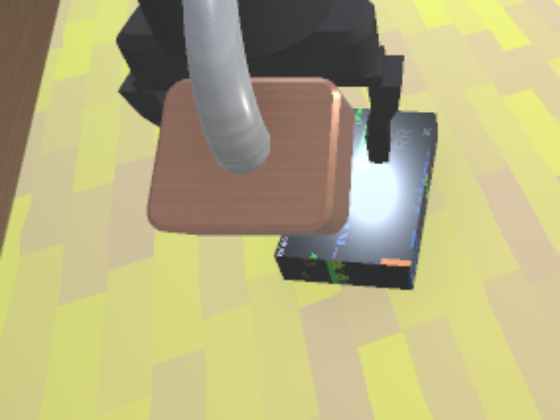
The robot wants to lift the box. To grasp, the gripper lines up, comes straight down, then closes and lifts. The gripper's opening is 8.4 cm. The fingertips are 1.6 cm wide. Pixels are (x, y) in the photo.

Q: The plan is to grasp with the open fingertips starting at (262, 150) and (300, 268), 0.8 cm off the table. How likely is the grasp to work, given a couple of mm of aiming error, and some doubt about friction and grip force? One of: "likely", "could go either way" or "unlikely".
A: unlikely
